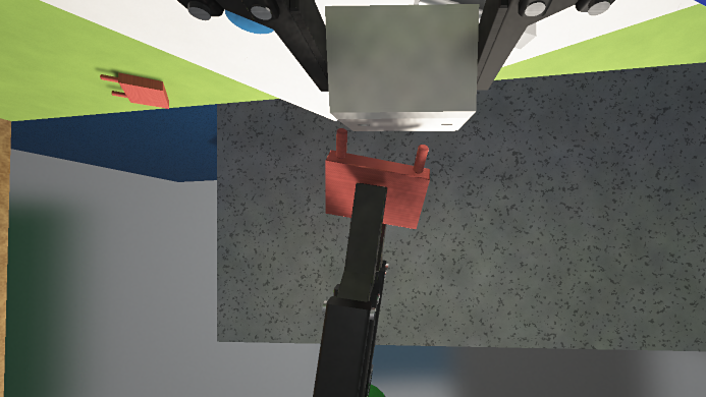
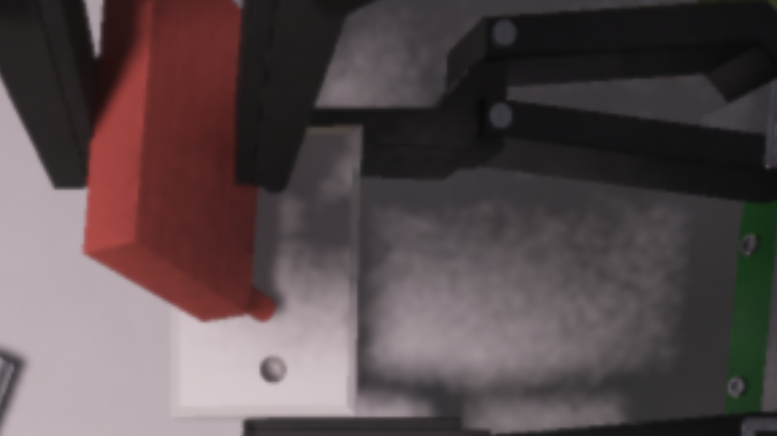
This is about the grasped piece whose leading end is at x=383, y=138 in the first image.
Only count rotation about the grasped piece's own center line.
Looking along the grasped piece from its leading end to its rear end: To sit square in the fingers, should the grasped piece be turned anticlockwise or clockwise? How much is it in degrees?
clockwise, 4.8 degrees
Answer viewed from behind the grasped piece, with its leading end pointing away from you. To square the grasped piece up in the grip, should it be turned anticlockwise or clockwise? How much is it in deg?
anticlockwise, 4.8 degrees
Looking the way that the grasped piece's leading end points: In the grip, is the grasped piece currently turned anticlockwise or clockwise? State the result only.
clockwise
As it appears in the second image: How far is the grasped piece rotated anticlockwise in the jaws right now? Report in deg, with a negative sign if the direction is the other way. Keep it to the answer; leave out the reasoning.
-4.8
